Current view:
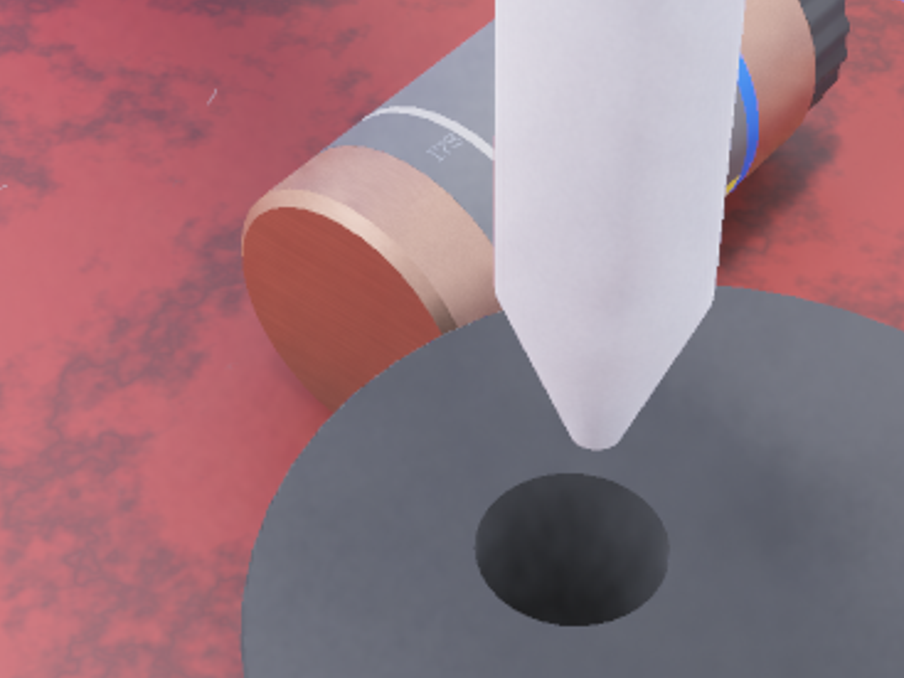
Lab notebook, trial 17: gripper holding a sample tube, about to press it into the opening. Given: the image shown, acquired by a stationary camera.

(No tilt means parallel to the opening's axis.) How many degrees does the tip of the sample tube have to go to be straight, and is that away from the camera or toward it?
7°, away from the camera
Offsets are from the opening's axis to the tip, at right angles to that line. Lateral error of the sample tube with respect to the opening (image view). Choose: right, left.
Right
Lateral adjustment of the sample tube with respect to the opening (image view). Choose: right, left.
Left
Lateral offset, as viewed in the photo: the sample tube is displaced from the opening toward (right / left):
Right
